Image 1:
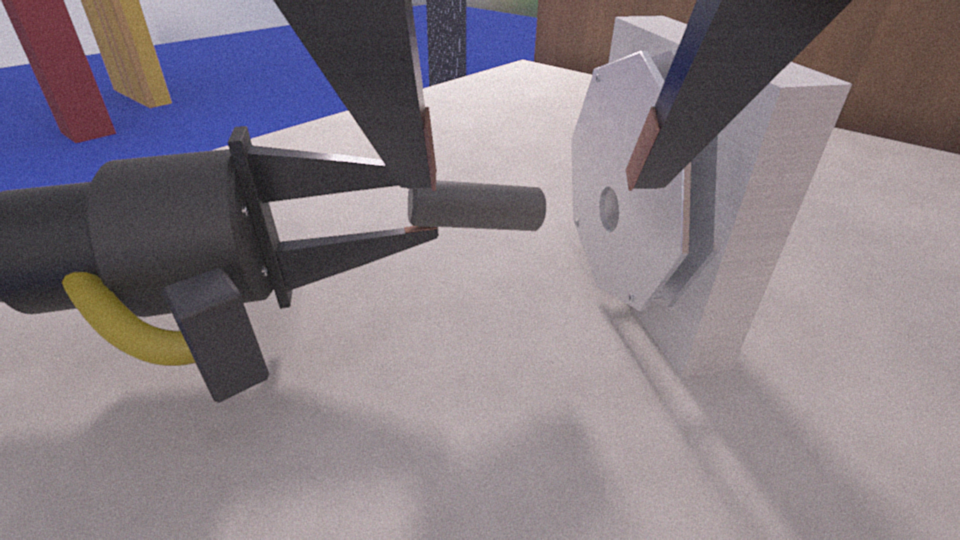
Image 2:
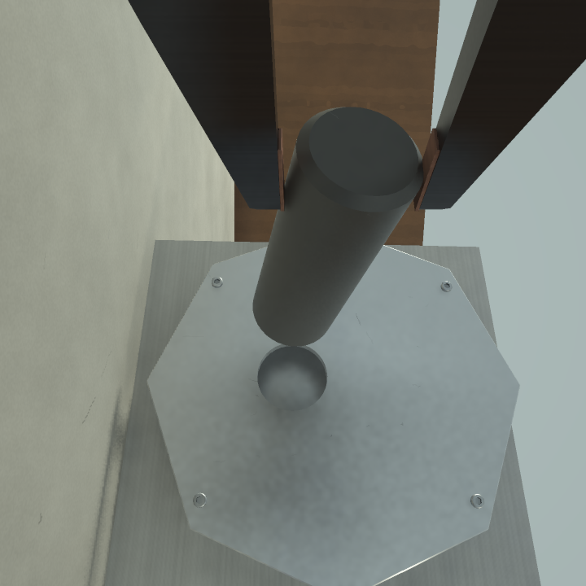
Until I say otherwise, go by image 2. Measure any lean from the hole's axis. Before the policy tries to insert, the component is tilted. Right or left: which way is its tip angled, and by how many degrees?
Left, 9 degrees
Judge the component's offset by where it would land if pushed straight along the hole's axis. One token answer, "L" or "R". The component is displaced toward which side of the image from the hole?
L
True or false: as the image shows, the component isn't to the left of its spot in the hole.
False
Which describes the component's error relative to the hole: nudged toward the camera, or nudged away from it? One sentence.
It's nudged away from the camera.
